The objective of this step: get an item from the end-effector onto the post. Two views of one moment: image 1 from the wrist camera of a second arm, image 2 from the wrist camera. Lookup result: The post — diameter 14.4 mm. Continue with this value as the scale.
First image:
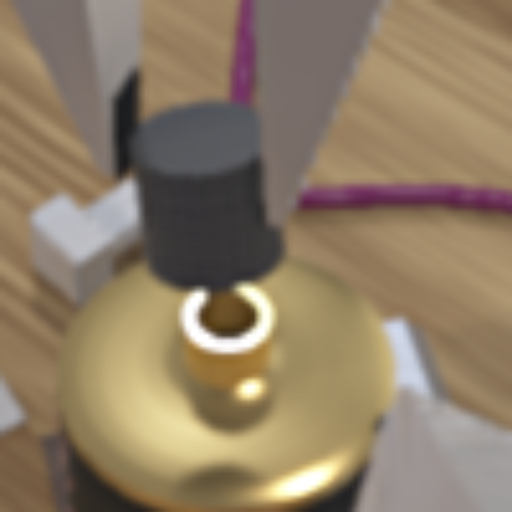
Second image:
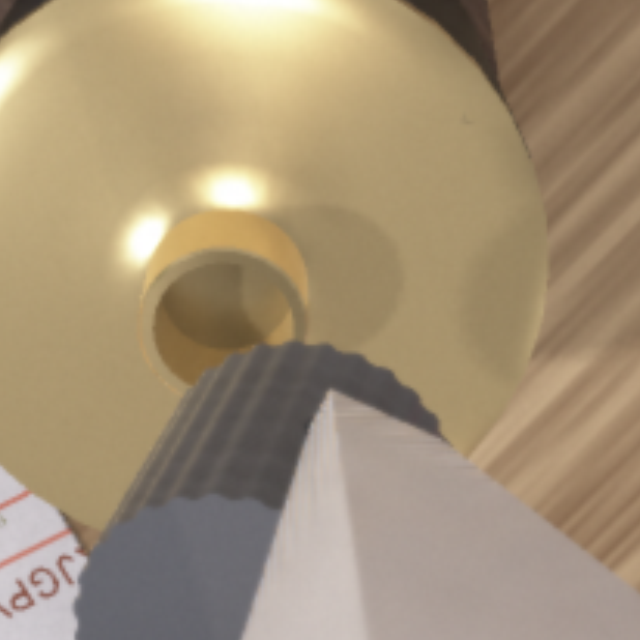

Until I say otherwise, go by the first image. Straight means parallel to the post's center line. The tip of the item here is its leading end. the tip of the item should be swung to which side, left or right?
left

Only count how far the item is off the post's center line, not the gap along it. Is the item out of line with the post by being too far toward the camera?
Yes

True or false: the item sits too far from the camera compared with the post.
False

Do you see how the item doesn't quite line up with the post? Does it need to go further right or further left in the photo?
It needs to go further right.

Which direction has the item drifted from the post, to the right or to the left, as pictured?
It has drifted to the left.

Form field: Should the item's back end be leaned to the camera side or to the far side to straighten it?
The back end should be leaned 13° to the camera side.

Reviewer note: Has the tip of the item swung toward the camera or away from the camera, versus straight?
The tip has swung 13° toward the camera.
